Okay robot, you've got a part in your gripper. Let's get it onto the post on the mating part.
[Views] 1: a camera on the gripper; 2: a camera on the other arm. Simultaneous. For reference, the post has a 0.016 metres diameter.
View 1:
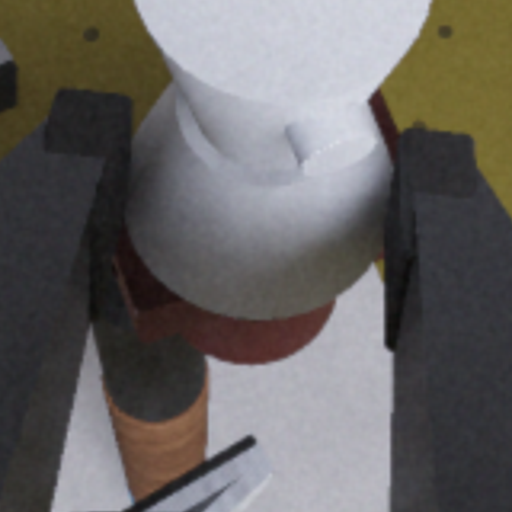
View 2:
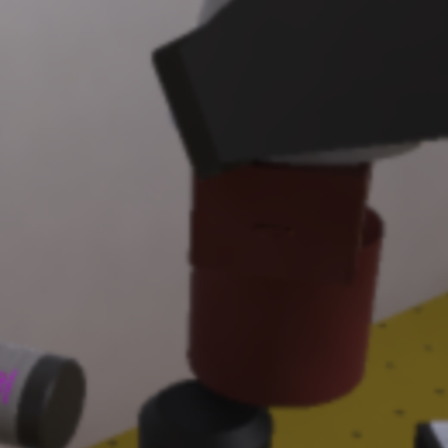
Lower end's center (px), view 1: (250,279)
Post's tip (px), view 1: (143,265)
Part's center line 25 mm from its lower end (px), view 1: (257,208)
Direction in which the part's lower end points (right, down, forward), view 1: [-0.13, 0.39, 0.91]
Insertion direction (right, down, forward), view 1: [-0.13, 0.38, 0.92]
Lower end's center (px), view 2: (275,362)
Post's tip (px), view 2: (207,404)
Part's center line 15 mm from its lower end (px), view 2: (285,252)
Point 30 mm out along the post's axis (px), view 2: (223,159)
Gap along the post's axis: 0.3 mm
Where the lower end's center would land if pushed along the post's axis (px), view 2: (274,364)
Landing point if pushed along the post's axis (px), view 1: (250,280)
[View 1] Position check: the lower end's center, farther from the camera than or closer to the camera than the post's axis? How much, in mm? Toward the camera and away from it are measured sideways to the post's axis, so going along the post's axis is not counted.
2.1 mm closer
